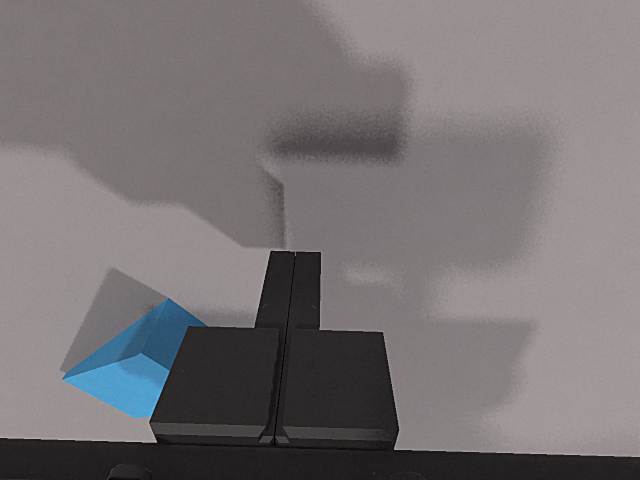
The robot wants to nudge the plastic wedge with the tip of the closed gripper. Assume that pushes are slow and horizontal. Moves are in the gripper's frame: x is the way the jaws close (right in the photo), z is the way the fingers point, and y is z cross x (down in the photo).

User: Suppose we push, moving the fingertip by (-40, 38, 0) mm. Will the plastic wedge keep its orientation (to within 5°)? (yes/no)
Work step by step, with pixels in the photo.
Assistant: The push goes from (296, 282) to (167, 372).
In the photo, it goes mostly left.
The center of mass is at (156, 371). Projected to the push's height, it's at (147, 392).
The push's line passes through the center of mass.
Pushing left, through the center of mass, slides it with almost no turn.
Answer: yes

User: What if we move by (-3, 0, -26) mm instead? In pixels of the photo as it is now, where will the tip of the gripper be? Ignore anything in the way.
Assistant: (270, 370)
